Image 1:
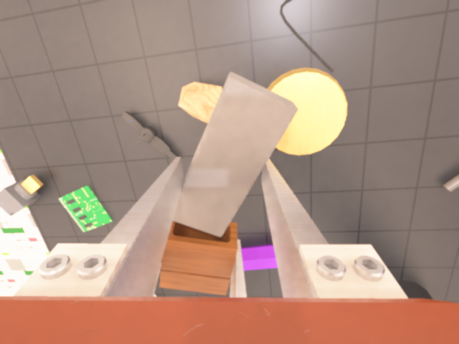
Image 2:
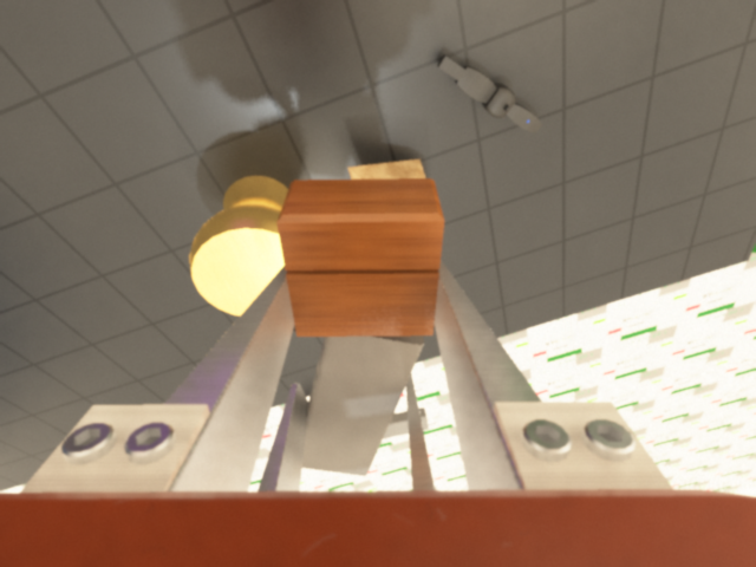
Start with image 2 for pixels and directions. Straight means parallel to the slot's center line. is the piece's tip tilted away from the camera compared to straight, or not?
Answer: yes

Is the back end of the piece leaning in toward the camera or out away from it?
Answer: toward

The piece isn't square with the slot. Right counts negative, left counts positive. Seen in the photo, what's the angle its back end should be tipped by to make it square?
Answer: -15°

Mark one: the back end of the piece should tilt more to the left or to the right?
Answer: right

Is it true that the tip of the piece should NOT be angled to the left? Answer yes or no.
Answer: no

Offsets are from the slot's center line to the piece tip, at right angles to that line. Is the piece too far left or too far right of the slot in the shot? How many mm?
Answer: Right, 3.9 mm

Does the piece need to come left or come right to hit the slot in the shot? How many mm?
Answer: Left, 3.9 mm
